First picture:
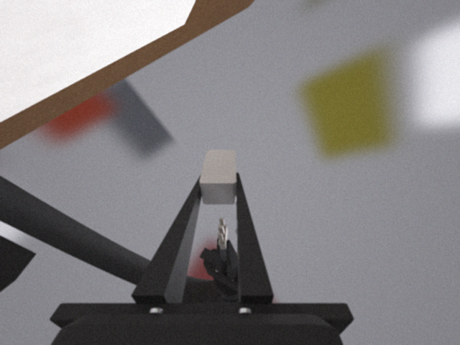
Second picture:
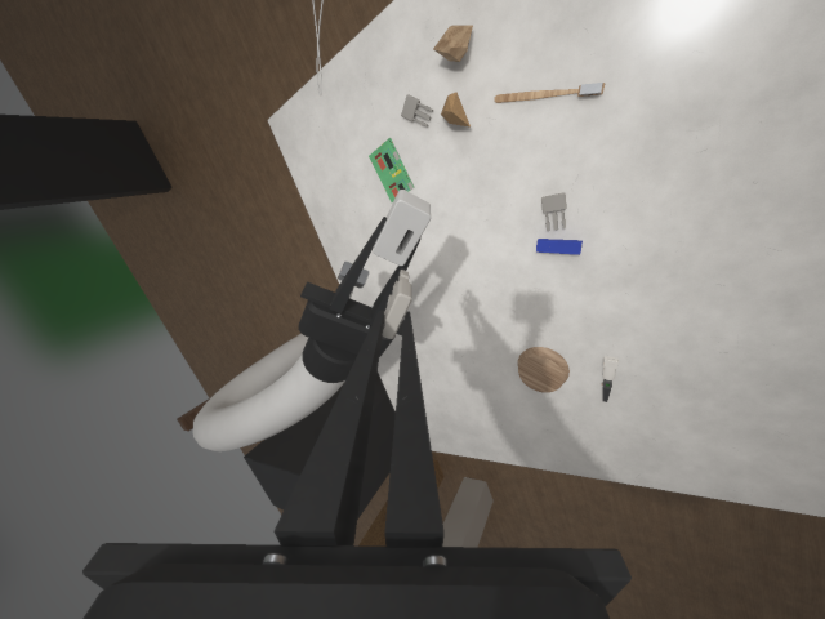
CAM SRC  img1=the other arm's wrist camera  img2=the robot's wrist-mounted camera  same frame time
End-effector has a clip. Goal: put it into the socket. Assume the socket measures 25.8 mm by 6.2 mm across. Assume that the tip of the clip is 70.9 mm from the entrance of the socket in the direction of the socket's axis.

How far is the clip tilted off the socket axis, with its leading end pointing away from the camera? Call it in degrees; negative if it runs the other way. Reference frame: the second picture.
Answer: 12.3
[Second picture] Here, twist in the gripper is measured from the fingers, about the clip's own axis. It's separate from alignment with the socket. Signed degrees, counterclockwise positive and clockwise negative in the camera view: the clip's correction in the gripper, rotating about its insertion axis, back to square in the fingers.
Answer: 23.2°
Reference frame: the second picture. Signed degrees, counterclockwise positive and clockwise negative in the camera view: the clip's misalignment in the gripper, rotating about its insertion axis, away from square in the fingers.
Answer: -23.2°
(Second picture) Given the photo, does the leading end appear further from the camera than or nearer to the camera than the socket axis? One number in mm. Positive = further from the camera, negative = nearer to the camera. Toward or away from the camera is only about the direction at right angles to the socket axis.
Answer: -4.5
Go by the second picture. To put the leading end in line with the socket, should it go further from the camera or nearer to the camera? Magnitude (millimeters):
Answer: 4.5 mm further
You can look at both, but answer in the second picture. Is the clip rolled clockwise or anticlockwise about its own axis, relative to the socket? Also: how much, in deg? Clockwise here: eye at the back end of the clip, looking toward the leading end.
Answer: 3.9 degrees anticlockwise
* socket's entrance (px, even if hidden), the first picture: (215, 187)
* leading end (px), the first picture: (220, 226)
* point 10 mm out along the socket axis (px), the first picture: (215, 194)
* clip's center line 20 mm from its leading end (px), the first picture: (222, 232)
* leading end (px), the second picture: (398, 285)
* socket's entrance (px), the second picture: (404, 242)
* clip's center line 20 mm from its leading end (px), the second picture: (397, 297)
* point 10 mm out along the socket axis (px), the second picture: (403, 248)
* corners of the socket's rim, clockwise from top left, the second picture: (408, 228), (414, 232), (401, 255), (395, 252)
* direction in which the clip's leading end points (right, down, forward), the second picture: [-0.01, -0.45, 0.89]
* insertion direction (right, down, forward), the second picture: [0.02, -0.63, 0.78]
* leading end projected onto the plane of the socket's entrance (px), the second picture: (403, 237)
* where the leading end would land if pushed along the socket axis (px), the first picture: (217, 185)
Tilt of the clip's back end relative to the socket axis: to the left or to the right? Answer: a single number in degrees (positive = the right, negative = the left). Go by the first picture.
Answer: 5.3
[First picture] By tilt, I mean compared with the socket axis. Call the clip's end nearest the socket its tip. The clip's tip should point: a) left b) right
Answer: b
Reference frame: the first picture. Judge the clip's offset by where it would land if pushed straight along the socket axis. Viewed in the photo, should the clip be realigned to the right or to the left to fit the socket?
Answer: Left
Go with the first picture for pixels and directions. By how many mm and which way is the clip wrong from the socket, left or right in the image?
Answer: 3.0 mm right
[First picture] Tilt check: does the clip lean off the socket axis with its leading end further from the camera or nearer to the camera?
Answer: nearer
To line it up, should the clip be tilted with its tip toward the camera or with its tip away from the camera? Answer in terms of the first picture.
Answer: Tilt it 11.1° with its tip away from the camera.
